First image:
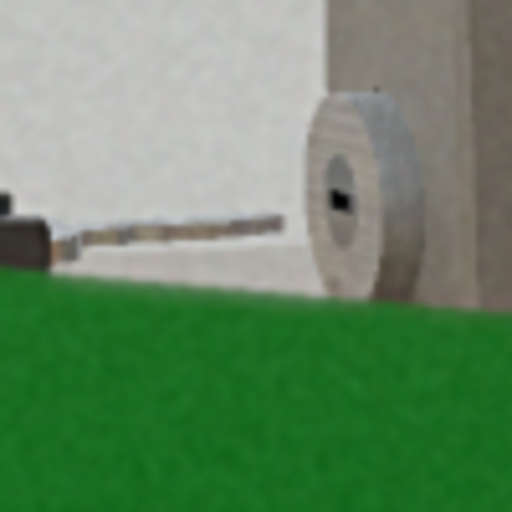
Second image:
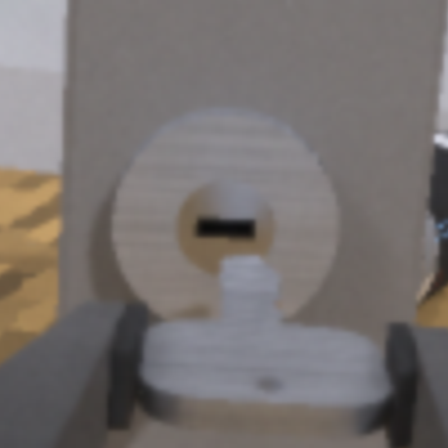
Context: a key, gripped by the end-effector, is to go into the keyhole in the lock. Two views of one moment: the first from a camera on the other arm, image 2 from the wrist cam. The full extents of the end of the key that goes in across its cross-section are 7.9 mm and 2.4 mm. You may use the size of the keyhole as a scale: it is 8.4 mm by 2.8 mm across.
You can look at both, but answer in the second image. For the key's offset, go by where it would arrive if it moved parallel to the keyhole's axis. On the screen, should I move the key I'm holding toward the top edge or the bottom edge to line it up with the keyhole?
top
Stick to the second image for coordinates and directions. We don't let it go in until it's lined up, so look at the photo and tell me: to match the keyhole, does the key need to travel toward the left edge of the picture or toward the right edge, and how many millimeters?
Toward the left edge, 3.2 mm
